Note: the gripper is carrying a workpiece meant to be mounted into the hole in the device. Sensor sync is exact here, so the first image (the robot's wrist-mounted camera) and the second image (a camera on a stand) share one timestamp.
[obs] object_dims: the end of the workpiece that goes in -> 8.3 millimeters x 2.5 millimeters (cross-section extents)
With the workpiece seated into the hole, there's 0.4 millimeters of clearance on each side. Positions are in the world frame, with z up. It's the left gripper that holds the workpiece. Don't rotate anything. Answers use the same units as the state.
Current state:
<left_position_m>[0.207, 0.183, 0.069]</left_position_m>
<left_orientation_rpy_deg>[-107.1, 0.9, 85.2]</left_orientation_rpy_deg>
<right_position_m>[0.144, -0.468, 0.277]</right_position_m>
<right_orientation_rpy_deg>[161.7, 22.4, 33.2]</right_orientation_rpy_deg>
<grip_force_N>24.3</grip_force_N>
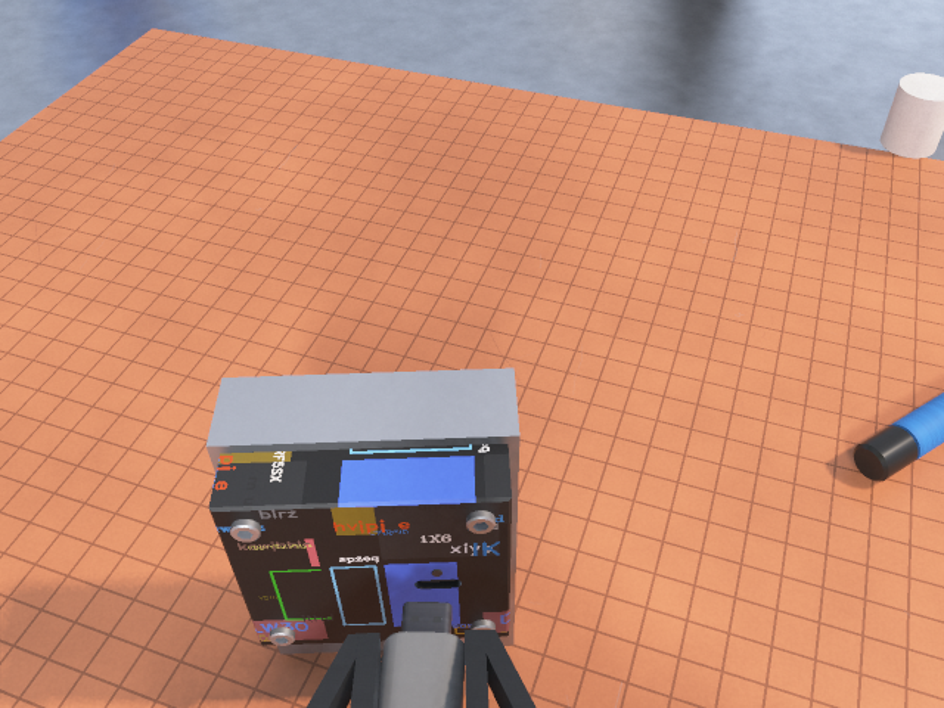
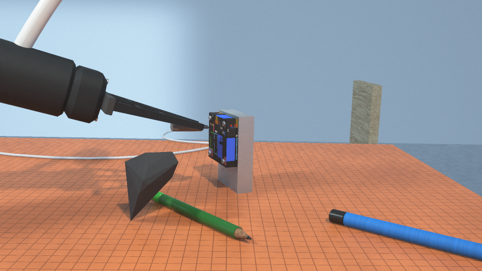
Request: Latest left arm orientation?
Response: [-107.1, 0.9, 85.2]

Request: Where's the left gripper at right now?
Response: [0.207, 0.183, 0.069]

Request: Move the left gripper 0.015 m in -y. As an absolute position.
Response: [0.207, 0.168, 0.069]
